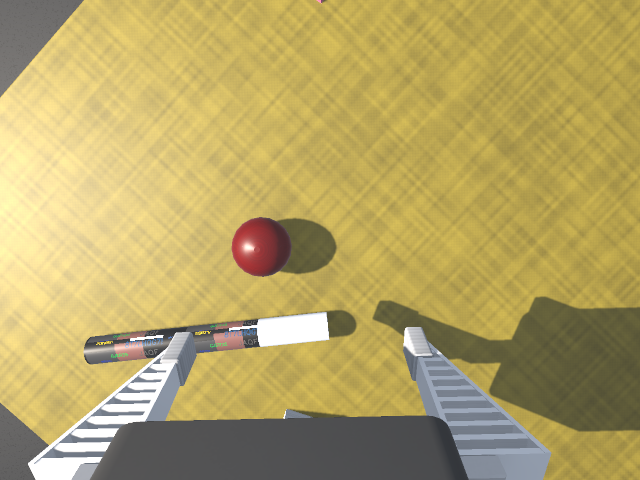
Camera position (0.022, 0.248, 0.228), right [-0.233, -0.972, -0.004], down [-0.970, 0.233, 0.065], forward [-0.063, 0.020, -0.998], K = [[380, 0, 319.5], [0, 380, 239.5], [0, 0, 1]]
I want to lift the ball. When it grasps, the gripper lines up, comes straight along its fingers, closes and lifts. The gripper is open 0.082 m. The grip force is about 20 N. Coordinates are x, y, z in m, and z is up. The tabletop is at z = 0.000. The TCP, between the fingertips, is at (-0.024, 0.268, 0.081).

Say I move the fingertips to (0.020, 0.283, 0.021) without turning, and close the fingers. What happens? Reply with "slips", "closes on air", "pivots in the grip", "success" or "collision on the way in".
success

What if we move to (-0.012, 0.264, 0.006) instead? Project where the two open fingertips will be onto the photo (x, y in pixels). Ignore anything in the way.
(238, 279) and (378, 276)

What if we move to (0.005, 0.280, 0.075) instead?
(153, 278) and (355, 273)

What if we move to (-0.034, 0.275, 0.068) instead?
(195, 359) and (385, 355)

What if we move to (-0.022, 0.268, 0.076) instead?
(198, 336) and (400, 331)

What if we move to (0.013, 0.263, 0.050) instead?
(208, 244) and (383, 239)

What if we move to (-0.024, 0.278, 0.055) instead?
(192, 330) and (370, 326)

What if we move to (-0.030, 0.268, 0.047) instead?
(221, 332) and (391, 328)

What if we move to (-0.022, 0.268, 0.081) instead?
(194, 340) and (402, 335)
